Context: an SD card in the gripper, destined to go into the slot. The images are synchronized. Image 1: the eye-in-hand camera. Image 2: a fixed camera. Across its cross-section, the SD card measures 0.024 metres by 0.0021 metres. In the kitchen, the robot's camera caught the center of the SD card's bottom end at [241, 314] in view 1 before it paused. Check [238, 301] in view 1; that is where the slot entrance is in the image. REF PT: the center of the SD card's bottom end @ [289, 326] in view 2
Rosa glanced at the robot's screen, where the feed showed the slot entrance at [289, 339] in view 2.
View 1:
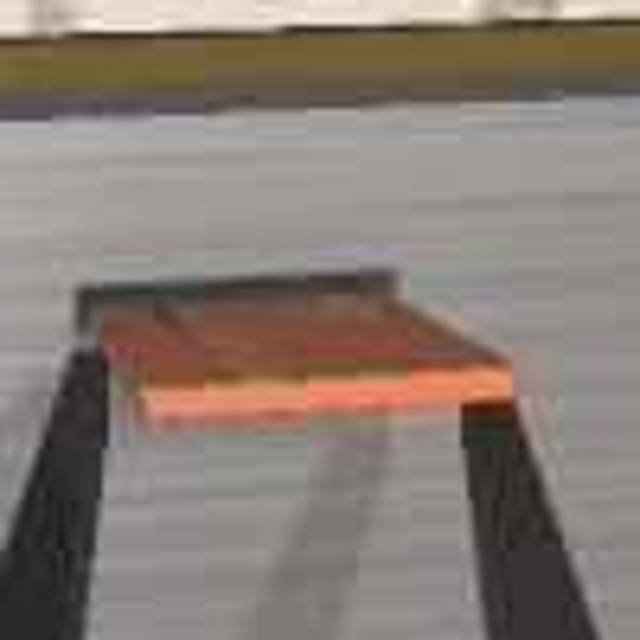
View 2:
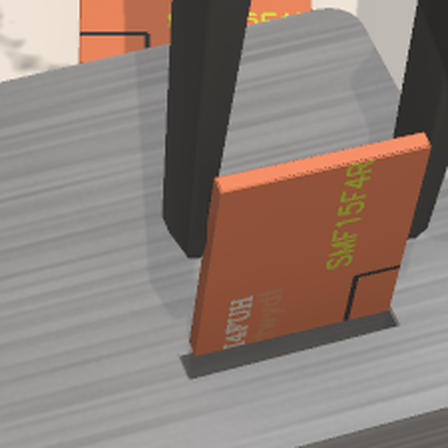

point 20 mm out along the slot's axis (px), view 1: [299, 378]
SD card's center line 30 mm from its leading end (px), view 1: [325, 388]
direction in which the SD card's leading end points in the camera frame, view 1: [-0.19, -0.10, 0.98]
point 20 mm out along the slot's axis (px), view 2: [296, 225]
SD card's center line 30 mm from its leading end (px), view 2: [321, 172]
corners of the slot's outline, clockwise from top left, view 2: [180, 354], [385, 301], [397, 324], [190, 377]
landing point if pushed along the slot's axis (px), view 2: [288, 335]
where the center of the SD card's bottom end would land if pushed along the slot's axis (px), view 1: [236, 308]
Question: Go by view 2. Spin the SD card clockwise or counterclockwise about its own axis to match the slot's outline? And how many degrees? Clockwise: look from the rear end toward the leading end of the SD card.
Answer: 0°
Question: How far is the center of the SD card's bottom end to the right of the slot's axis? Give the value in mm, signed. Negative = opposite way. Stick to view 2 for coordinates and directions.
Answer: 0
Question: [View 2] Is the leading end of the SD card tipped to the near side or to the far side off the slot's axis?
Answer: far side
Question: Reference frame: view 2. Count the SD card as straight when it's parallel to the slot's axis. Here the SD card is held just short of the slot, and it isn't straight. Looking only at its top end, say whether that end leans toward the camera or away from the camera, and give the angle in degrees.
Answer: Toward the camera, 5°
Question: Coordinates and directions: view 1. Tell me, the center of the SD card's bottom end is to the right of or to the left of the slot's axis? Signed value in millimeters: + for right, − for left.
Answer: 0
